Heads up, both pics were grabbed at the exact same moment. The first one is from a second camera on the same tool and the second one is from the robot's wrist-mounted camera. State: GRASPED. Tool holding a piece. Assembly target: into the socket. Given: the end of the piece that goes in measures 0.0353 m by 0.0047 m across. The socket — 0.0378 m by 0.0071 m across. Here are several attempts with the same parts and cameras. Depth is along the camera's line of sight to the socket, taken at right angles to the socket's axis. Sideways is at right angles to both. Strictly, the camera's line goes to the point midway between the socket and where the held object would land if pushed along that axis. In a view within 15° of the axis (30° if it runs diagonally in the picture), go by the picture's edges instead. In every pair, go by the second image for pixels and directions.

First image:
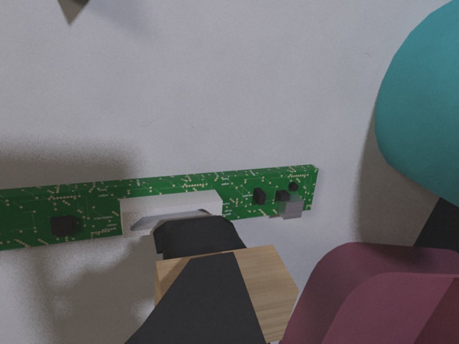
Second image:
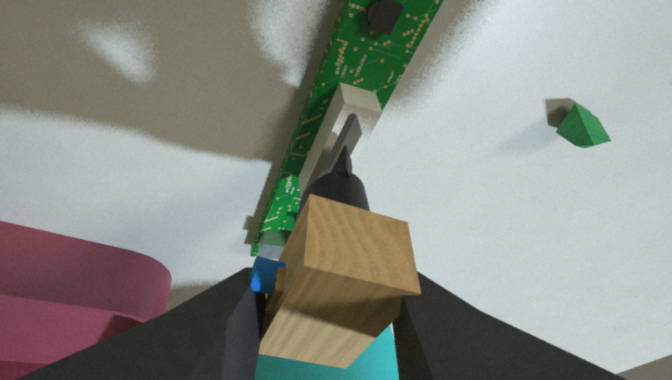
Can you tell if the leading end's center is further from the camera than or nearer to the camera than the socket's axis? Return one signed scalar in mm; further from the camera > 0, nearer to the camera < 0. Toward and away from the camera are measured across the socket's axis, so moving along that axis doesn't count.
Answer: 6.6
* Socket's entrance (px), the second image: (337, 159)
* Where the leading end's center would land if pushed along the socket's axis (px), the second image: (330, 175)

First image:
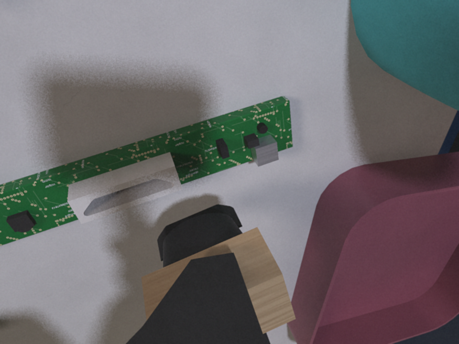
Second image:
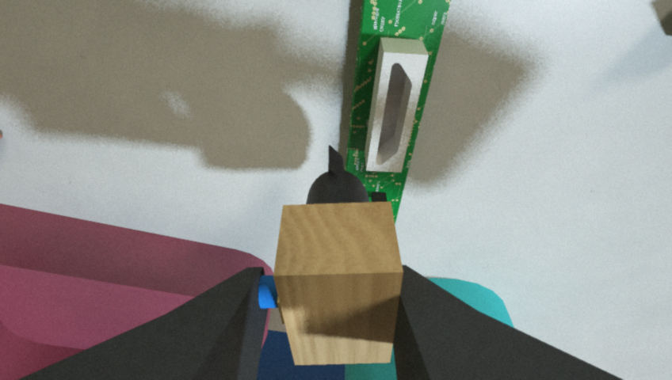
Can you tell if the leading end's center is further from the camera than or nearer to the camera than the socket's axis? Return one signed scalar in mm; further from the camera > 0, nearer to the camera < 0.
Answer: 18.7
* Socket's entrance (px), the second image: (393, 119)
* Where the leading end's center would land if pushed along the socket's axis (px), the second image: (337, 169)

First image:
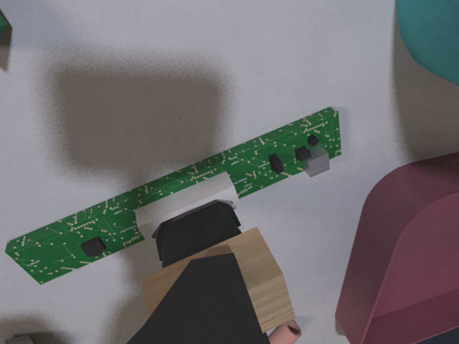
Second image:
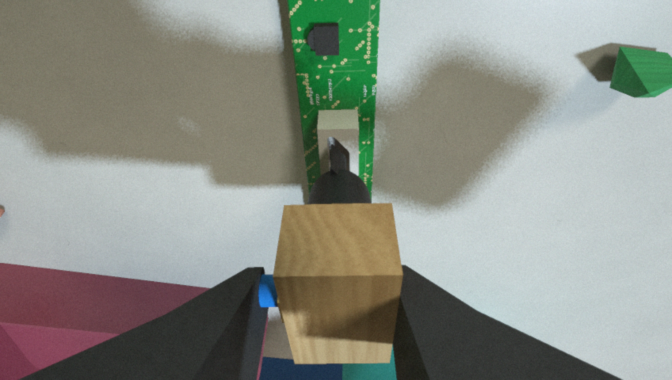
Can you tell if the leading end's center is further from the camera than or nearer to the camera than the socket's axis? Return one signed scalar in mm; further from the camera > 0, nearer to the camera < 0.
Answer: 0.0
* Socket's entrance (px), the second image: (339, 182)
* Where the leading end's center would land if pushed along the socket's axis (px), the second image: (339, 182)

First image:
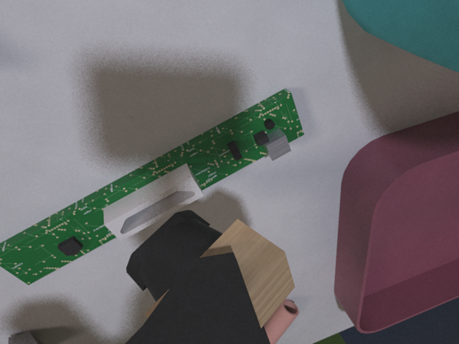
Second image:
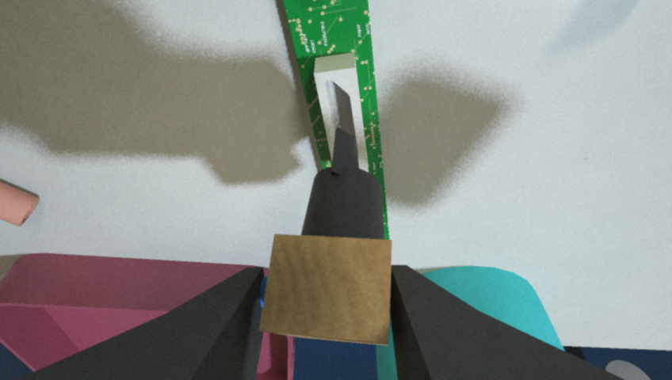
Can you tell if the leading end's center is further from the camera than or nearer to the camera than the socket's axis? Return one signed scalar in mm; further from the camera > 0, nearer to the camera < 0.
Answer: -1.6
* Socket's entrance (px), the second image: (344, 130)
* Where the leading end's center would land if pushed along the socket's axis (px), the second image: (349, 126)

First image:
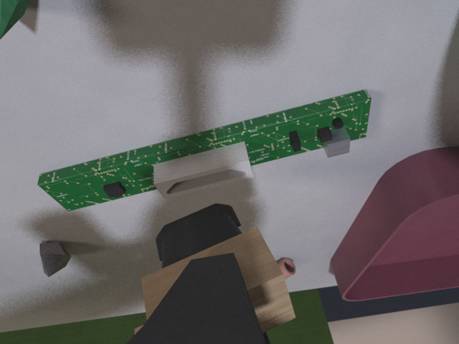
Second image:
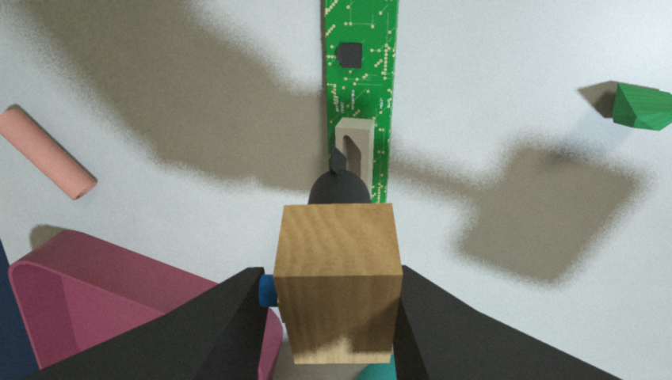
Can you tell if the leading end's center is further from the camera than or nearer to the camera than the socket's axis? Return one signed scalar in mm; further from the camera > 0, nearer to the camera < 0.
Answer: -6.9
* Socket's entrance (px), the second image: (351, 180)
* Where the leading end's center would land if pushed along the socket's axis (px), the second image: (350, 163)
